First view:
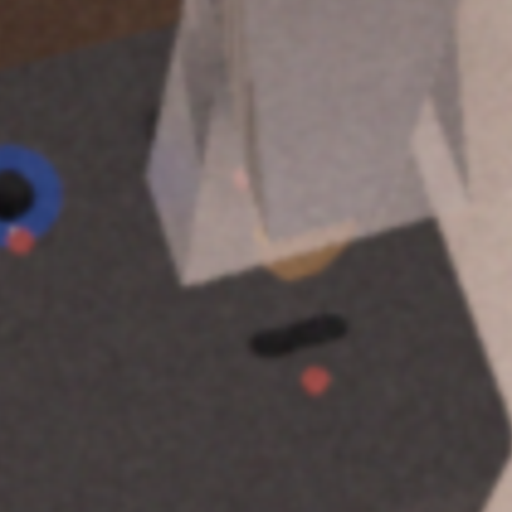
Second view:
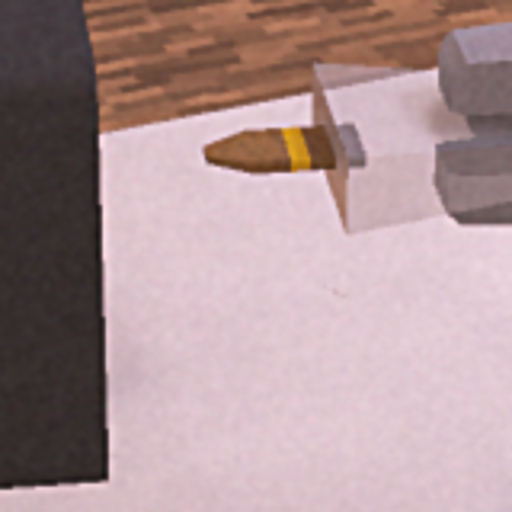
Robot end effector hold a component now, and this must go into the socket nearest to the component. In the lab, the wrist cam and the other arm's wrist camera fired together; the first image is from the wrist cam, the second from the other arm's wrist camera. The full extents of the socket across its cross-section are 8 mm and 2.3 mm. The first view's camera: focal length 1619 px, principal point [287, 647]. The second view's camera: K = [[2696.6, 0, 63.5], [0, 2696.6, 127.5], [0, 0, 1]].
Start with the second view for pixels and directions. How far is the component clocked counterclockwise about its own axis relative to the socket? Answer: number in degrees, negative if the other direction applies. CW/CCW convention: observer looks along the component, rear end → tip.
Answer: 0
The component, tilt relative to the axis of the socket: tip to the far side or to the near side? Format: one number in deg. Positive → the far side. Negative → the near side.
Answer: 0
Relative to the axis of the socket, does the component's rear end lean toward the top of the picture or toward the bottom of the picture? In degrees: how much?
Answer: 0°
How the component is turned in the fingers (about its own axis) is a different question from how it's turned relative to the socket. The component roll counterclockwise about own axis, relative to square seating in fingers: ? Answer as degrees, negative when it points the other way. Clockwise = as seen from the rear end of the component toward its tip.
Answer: 0
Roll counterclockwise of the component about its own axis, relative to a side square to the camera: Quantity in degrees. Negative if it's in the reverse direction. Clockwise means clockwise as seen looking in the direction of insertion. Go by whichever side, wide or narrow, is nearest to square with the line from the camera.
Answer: 29
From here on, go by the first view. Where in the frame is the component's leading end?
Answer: [302, 271]
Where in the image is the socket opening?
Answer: [298, 333]
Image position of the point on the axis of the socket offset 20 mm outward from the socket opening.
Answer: [308, 217]
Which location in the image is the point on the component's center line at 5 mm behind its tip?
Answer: [305, 240]
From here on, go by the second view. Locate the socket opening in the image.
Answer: [88, 162]
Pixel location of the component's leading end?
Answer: [204, 154]
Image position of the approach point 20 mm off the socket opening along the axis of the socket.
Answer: [293, 148]
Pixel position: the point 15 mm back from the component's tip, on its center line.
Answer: [357, 145]
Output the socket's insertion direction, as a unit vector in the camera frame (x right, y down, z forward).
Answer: [-1.00, 0.07, -0.06]
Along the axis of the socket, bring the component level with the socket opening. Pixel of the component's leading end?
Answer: [88, 162]
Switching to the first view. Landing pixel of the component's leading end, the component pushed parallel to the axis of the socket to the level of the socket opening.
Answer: [297, 332]
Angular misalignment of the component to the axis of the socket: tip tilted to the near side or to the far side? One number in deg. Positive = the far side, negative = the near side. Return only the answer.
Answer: 0
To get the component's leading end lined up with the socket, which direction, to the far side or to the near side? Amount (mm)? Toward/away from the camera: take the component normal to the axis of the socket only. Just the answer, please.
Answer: near side, 0.1 mm
